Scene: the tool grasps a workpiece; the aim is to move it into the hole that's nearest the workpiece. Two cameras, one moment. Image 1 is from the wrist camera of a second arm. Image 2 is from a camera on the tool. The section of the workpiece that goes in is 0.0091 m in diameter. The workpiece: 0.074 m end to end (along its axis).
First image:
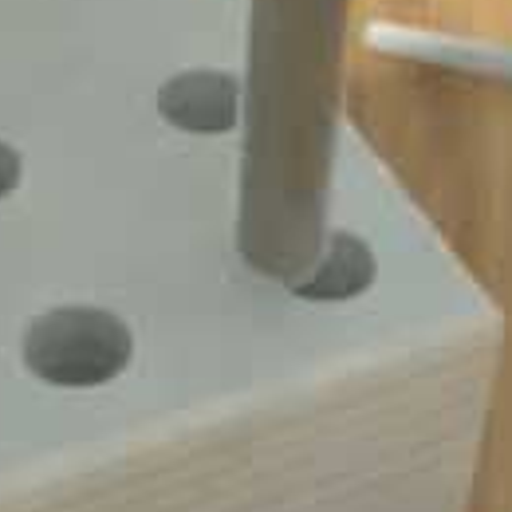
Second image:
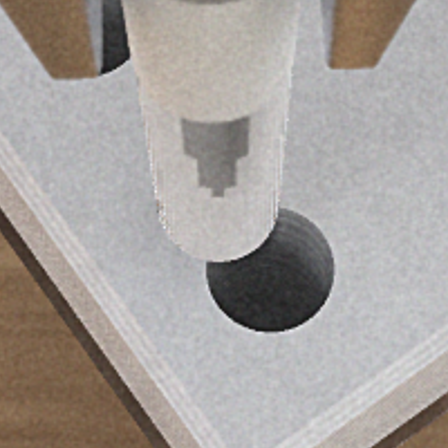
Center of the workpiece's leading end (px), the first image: [277, 256]
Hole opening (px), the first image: [324, 263]
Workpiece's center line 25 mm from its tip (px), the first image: [296, 41]
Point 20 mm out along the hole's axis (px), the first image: [342, 100]
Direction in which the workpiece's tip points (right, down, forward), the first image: [-0.07, 0.69, 0.72]
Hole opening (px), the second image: [270, 269]
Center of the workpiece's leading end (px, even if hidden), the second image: [218, 205]
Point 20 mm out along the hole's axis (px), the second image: [275, 205]
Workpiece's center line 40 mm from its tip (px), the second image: [212, 22]
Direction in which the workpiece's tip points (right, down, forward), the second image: [0.02, 0.21, 0.98]
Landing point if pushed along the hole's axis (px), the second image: [218, 218]
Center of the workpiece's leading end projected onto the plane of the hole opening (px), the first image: [275, 286]
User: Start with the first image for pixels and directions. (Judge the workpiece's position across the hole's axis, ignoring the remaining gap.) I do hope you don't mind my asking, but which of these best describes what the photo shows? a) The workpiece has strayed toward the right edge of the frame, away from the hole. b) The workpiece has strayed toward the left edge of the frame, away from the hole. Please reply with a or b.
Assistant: b
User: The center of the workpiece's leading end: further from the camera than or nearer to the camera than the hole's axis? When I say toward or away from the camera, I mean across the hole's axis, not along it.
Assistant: Nearer
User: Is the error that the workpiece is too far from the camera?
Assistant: No
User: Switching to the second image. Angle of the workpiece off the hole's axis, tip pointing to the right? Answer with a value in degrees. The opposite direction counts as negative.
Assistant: -0.1
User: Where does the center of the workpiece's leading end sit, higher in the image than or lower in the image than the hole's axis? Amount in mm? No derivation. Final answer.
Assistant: Higher, 4.1 mm
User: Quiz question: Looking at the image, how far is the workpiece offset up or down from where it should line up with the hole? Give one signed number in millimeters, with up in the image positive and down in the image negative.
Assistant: +4.1 mm
